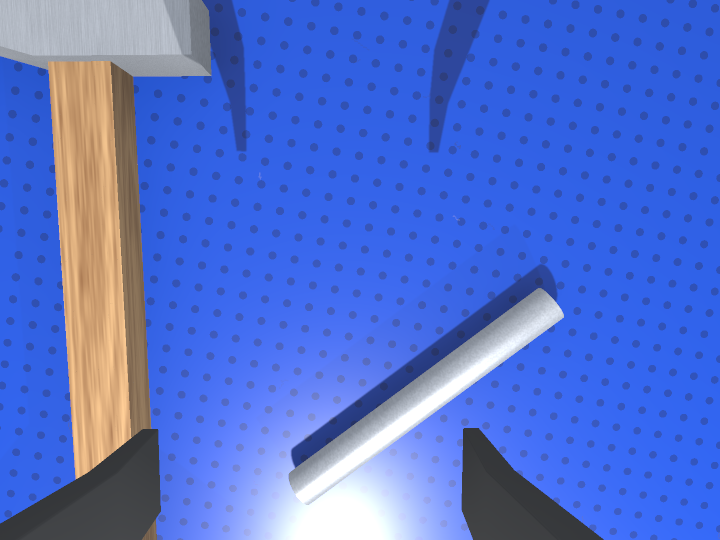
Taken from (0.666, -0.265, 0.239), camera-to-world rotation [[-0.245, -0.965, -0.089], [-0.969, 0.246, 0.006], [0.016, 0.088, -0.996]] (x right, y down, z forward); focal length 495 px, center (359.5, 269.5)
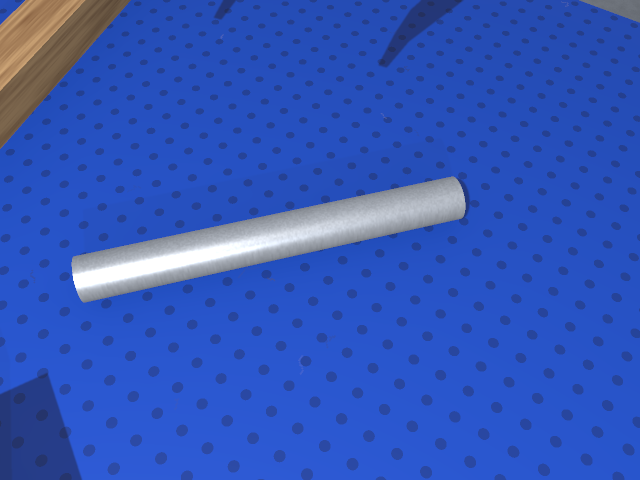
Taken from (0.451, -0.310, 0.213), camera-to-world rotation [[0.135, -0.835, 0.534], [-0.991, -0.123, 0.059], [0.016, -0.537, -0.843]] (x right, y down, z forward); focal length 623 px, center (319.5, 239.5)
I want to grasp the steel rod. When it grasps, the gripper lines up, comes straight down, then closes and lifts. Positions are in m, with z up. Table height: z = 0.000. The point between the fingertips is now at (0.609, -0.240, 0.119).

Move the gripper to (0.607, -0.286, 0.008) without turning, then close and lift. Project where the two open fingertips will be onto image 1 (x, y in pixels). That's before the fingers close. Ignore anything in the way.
(344, 336) and (504, 337)

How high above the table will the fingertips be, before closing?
0.008 m

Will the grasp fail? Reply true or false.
true
